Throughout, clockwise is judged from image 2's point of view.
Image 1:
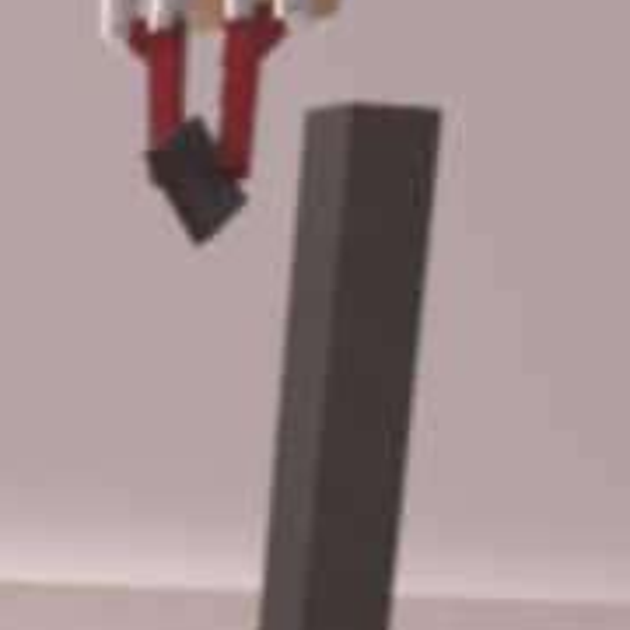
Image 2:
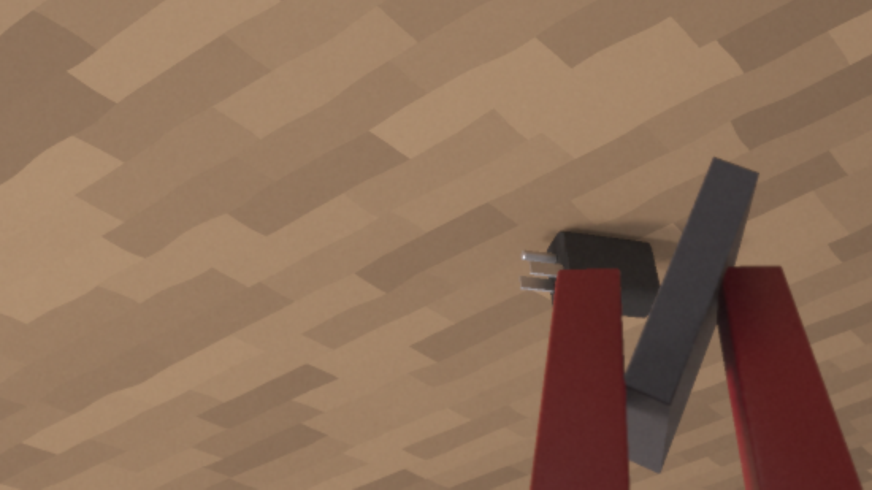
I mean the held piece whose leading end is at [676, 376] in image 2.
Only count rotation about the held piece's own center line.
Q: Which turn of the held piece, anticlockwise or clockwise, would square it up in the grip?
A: anticlockwise
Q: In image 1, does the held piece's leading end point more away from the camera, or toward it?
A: toward
